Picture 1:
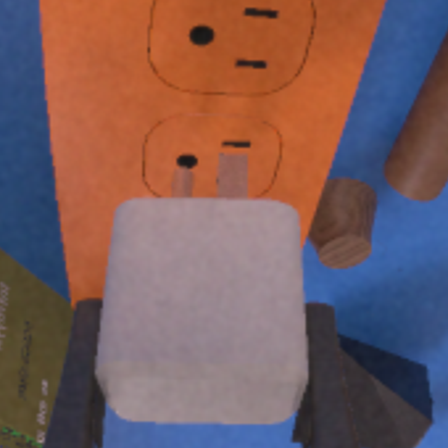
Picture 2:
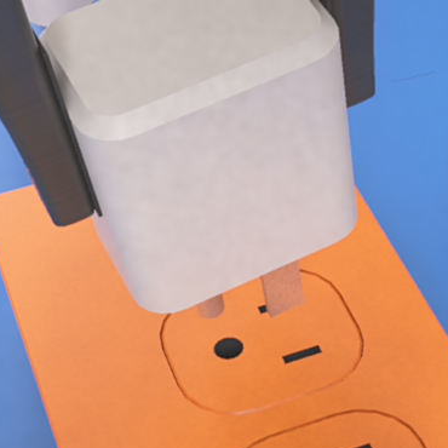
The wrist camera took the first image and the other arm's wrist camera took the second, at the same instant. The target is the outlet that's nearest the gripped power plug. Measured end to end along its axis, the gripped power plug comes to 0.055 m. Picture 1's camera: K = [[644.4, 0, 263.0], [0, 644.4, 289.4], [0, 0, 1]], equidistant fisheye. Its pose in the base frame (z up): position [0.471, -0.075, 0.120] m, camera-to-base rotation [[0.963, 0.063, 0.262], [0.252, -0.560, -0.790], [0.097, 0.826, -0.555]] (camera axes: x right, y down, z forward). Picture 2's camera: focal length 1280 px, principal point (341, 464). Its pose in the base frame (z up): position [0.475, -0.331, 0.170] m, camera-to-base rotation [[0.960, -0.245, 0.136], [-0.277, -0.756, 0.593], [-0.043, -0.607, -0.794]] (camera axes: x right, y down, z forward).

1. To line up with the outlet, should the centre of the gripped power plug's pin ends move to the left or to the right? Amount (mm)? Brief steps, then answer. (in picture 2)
Leading end at (242, 295), outlet at (261, 338)
Gap along the axis ≈ 7.4 mm
Pushed straight in, it lands at (247, 325)
Its miss has a component of 12.1 px to the left
Scale that way ≈ 5.82 px/mm
Offset = 12.1 / 5.82 = 2.1 mm
Answer: 2.1 mm right

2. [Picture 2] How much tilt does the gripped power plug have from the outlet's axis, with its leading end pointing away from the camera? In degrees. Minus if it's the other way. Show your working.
Leading end at (242, 295)
50 mm back along its center line: (188, 56)
If it were straight, that would be at (204, 35)
The difference has a component of 17.0 px nearer to the camera
At about 4.32 px/mm, that's 17.0 / 4.32 = 3.9 mm
Its back end leans asin(3.9 / 50) = 4° that way, so its leading end points further from the camera
Answer: 4

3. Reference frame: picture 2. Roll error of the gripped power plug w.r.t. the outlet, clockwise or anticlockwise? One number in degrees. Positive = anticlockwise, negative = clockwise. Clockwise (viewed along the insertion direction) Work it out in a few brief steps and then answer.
Across its leading end, its midline runs from (198, 315) to (286, 276)
Matched to the outlet, that would run from (196, 311) to (288, 279)
So it's rolled about 6° anticlockwise
Answer: 6

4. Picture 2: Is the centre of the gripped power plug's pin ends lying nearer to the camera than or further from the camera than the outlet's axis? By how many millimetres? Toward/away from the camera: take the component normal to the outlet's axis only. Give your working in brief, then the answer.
Picture 2: leading end at (242, 295), outlet at (261, 338)
Picture 1: leading end at (209, 173), outlet at (211, 162)
Let g be the gap along the axis, d the offset away from picture 2's camera, and s the offset to the right in picture 2
s ≈ -2.1 mm
In picture 2 it looks 7.4 mm out along the axis: 0.69 g + 0.73 d = 7.4
In picture 1 it looks 2.4 mm out along the axis: 0.7 g - 0.66 d + 0.26 s = 2.4
Solving: g = 7.3 mm, d = 3.3 mm
Answer: 3.3 mm further

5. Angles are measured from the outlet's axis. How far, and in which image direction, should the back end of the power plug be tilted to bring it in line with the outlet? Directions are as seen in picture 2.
3° to the right

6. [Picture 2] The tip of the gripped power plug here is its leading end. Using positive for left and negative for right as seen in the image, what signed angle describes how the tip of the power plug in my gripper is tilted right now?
-3°
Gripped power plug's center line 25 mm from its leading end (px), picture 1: (205, 265)
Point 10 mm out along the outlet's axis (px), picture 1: (213, 193)
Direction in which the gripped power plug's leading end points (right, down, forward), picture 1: [-0.02, -0.86, 0.51]
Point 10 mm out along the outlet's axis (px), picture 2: (255, 296)
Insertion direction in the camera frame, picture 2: [0.04, 0.61, 0.79]
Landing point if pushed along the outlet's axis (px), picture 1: (208, 151)
